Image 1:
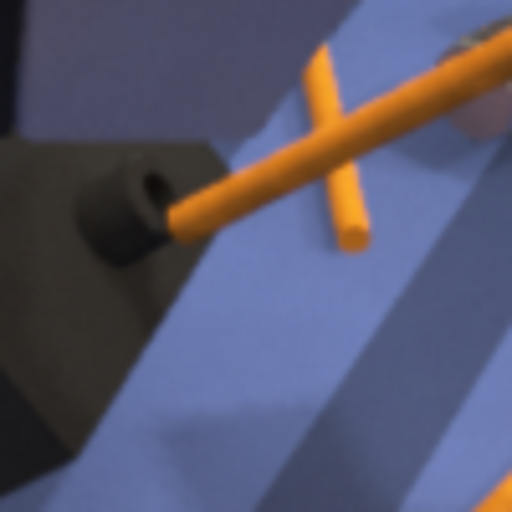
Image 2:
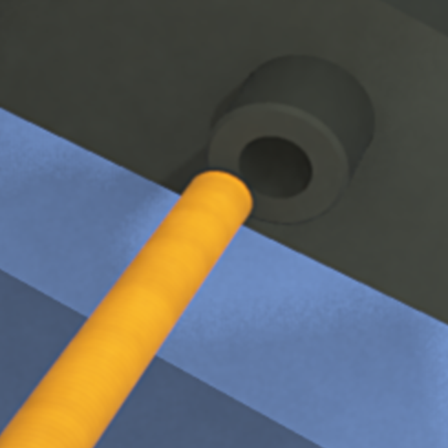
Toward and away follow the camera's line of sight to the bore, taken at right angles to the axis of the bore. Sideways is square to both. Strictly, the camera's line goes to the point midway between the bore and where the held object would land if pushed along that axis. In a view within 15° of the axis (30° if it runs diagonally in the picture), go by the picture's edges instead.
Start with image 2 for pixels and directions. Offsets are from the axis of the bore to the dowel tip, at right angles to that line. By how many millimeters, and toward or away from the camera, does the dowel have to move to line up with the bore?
4 mm toward the camera.

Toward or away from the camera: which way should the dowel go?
Toward the camera

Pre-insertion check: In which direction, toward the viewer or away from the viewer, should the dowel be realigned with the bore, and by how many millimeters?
Toward the viewer, 4 mm

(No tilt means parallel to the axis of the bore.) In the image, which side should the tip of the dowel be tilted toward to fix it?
Left

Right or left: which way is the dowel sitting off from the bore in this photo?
left
